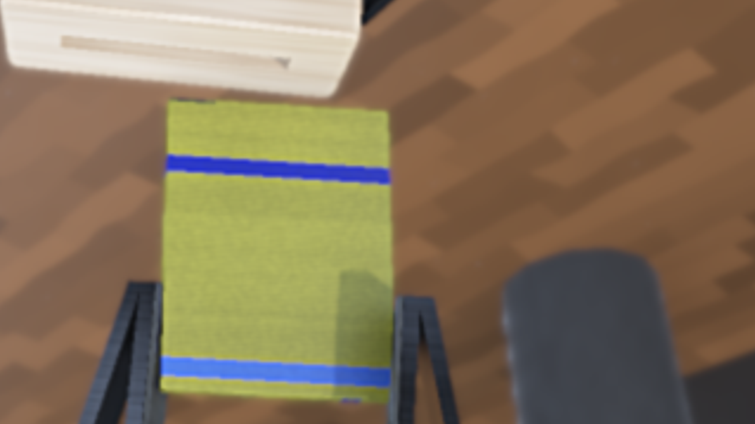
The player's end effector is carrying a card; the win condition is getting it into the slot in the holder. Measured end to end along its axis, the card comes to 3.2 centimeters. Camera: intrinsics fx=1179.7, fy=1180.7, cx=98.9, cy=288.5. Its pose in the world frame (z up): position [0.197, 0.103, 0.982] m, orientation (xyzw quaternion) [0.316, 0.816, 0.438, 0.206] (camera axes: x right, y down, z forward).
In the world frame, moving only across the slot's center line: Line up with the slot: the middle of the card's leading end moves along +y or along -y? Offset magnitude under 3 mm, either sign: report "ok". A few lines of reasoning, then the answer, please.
Move right ≈ -11.6 mm, along [-0.74, 0.67, 0.06]
Move farther from the camera ≈ -3.9 mm, along [0.63, 0.72, -0.28]
y: -11.6 × 0.67 + -3.9 × 0.72 = -10.6 mm
Final answer: -y
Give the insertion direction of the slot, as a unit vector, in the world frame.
[-0.24, -0.17, -0.96]
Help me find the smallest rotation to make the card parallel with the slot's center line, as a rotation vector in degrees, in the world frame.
[3, 3, -1]
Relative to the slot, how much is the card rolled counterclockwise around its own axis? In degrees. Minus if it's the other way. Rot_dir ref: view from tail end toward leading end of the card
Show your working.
Across its leading end, its midline runs from [168, 100] to [385, 114]
Matched to the slot, that would run from [167, 103] to [387, 111]
So it's rolled about 4° clockwise
Final answer: -4
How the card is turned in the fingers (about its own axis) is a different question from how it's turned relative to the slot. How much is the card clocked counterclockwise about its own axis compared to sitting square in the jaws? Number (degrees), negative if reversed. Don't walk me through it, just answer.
-14
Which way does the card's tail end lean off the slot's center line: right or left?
right
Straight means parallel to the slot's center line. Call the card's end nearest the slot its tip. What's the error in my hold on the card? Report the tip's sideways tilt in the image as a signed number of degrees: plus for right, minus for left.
-4°
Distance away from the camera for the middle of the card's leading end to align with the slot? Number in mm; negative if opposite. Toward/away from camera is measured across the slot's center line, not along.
-3.9
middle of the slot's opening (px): [174, 52]
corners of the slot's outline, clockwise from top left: [59, 34], [291, 58], [287, 70], [60, 47]
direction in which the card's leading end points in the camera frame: [0.04, -0.96, 0.27]
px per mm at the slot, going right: 9.3
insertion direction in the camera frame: [0.11, -0.96, 0.26]
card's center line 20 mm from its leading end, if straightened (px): [263, 282]
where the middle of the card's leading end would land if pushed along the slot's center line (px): [279, 76]
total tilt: 4 degrees
